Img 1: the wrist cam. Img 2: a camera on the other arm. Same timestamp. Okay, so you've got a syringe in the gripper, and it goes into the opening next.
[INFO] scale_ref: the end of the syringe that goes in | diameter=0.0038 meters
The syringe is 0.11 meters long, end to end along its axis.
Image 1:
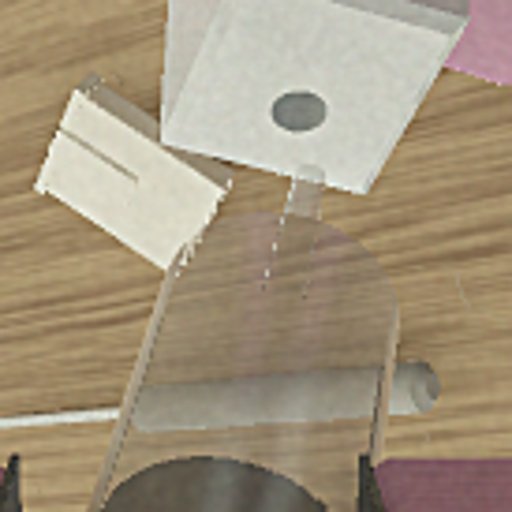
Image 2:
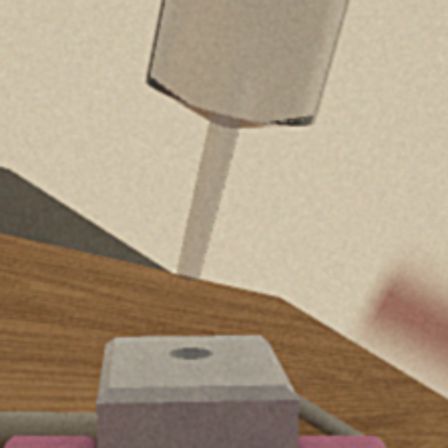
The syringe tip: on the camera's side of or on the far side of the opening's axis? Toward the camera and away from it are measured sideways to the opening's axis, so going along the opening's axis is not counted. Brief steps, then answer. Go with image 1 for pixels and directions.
Image 1: tip at (310, 177), opening at (299, 111)
Image 2: tip at (187, 276), opening at (190, 353)
Let g be the gap along the axis, d the offset away from image 1's camera, and s the offset to the right in image 1
s ≈ 1.1 mm
In image 1 it looks 6.4 mm out along the axis: 0.69 g + 0.72 d = 6.4
In image 2 it looks 9.9 mm out along the axis: 0.96 g + 0.24 d - 0.11 s = 9.9
Solving: g = 10.8 mm, d = -1.5 mm
Answer: Camera's side

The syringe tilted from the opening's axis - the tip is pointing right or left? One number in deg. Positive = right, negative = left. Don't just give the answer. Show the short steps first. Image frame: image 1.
Tip at (310, 177)
30 mm back along its center line: (267, 361)
If it were straight, that would be at (313, 428)
The difference has a component of 44.8 px left
At about 11.8 px/mm, that's 44.8 / 11.8 = 3.8 mm
Its back end leans asin(3.8 / 30) = 7° that way, so its tip points right
Answer: +7

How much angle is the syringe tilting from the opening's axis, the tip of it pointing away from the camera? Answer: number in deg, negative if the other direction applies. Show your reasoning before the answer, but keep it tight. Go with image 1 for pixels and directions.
Tip at (310, 177)
30 mm back along its center line: (267, 361)
If it were straight, that would be at (313, 428)
The difference has a component of 54.5 px towards the camera
At about 6.98 px/mm, that's 54.5 / 6.98 = 7.8 mm
Its back end leans asin(7.8 / 30) = 15° that way, so its tip points away from the camera
Answer: +15
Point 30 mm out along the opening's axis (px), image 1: (300, 341)
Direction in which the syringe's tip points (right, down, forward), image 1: [0.19, -0.58, 0.79]
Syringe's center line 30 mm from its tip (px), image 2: (245, 39)
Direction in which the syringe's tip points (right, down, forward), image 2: [-0.22, 0.89, 0.40]
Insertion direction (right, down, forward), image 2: [0.00, 0.97, 0.23]
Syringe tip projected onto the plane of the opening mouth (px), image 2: (187, 357)
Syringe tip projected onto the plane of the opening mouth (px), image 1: (309, 100)

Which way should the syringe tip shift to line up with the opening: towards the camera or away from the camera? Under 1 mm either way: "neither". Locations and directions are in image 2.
Away

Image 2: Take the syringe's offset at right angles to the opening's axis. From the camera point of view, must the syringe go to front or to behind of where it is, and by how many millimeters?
To behind, 1.8 mm
